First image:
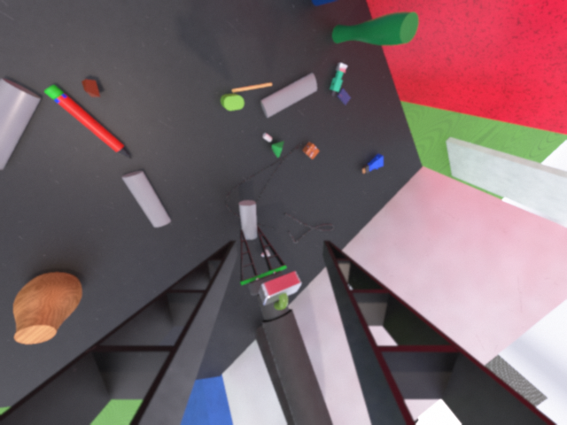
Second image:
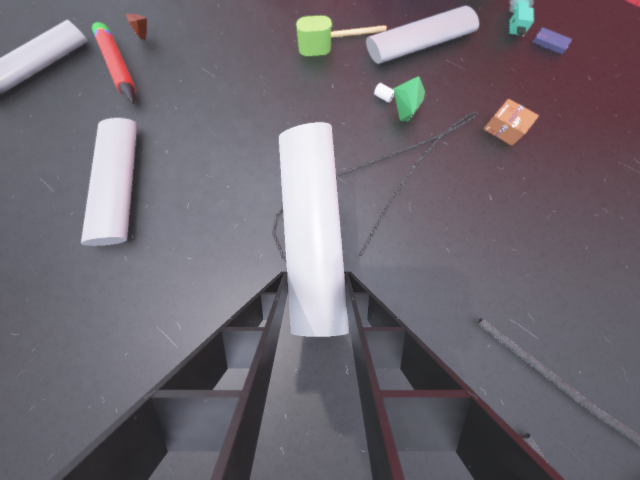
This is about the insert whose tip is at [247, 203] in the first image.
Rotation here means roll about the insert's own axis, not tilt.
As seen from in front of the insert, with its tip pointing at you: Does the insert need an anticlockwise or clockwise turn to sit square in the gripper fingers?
Anticlockwise
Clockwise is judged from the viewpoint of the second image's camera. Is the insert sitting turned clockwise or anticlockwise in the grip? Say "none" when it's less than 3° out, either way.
Anticlockwise
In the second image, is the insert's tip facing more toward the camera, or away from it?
Away
